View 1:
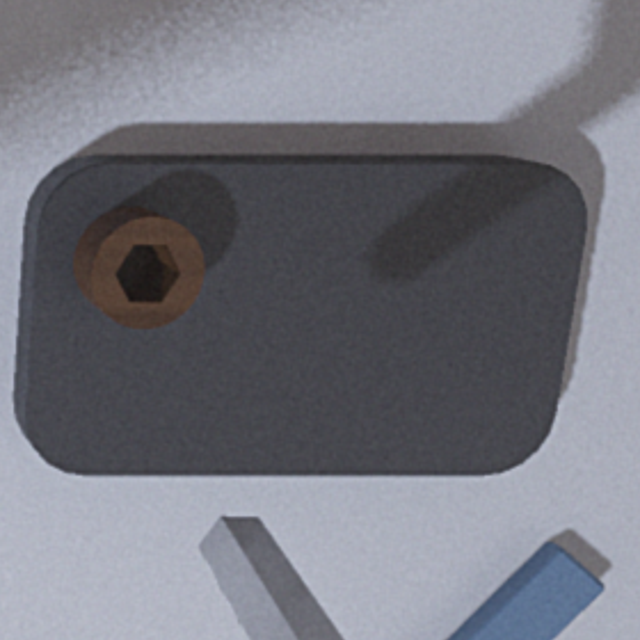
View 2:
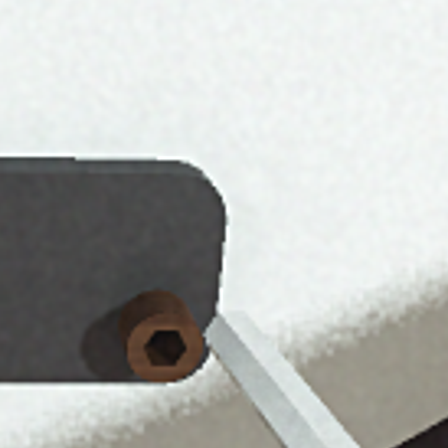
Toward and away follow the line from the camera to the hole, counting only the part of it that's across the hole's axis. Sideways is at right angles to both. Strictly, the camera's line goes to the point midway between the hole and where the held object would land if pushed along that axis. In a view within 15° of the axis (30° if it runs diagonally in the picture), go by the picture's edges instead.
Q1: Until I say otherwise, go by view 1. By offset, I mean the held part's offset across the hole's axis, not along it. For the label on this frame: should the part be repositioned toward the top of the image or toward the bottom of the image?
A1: Top
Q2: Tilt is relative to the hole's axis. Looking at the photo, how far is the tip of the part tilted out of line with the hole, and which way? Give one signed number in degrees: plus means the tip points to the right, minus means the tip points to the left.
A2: 6°
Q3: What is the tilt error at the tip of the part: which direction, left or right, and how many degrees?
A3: Right, 6°
